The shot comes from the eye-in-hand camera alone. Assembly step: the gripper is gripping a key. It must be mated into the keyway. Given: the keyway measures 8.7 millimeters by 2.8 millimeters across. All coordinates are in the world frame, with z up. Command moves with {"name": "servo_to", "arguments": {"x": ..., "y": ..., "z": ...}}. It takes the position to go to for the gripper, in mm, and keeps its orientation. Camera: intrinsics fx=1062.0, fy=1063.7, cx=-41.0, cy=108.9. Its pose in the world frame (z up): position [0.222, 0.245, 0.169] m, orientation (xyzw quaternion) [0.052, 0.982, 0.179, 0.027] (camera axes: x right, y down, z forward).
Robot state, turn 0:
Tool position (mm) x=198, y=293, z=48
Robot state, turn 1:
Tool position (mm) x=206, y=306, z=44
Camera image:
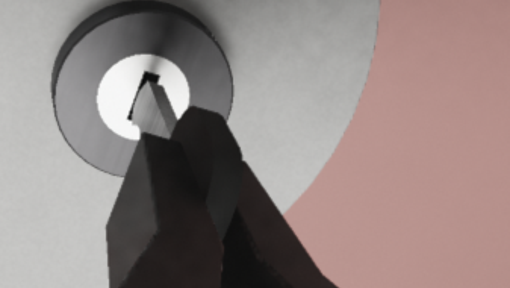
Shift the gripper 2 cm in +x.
{"name": "servo_to", "arguments": {"x": 226, "y": 306, "z": 44}}
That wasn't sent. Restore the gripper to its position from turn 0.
{"name": "servo_to", "arguments": {"x": 198, "y": 293, "z": 48}}
